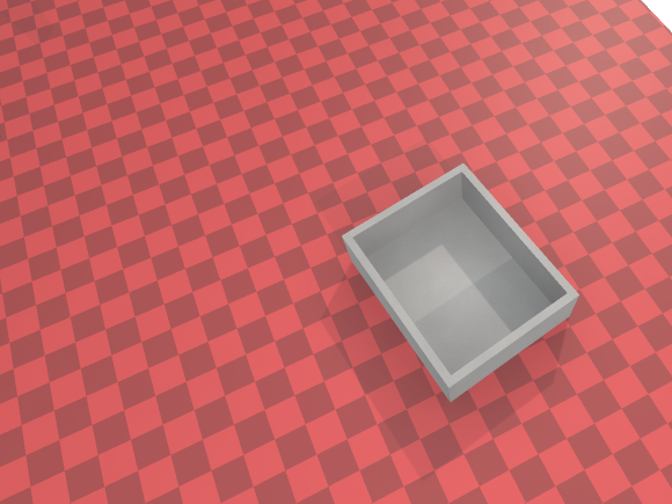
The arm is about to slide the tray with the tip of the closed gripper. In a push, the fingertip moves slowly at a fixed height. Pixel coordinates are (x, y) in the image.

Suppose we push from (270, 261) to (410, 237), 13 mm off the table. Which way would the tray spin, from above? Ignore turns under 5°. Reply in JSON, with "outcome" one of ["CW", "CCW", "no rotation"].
{"outcome": "CW"}
